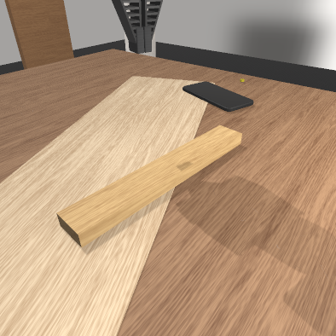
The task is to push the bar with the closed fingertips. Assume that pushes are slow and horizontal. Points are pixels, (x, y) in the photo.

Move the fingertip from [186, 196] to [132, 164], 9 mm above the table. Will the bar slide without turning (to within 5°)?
No.

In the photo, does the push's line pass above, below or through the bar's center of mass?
Below it

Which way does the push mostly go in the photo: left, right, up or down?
left
